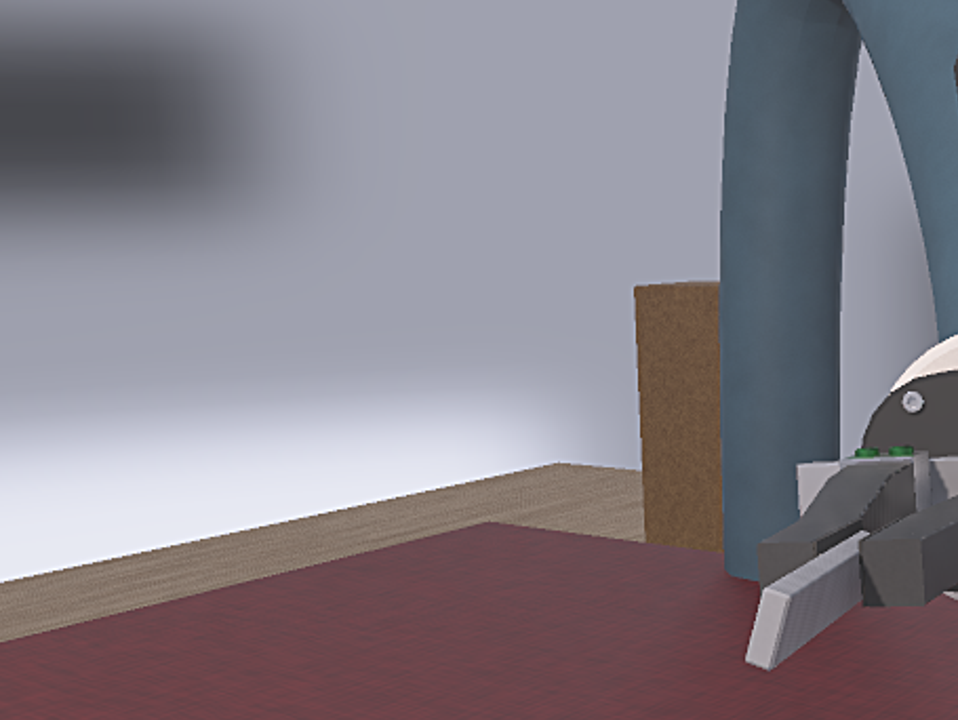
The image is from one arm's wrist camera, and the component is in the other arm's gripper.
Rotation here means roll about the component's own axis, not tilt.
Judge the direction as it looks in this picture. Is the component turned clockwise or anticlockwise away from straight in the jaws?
clockwise
